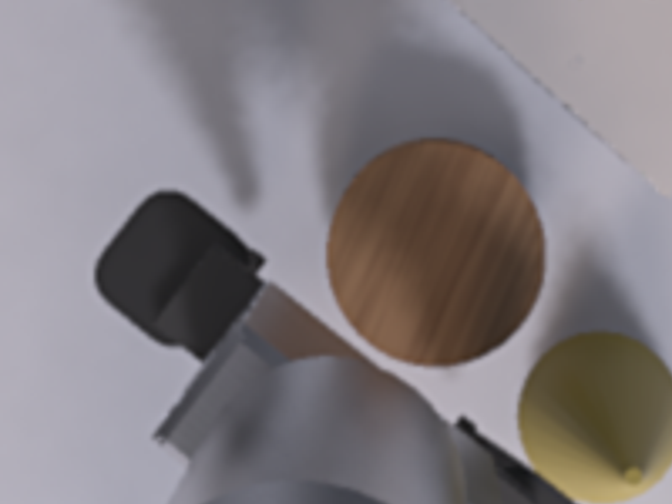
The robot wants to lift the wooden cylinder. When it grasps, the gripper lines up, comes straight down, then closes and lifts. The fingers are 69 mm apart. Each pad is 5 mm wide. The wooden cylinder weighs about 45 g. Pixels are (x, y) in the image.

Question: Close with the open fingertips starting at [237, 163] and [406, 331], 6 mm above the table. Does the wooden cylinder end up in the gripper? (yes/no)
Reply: no
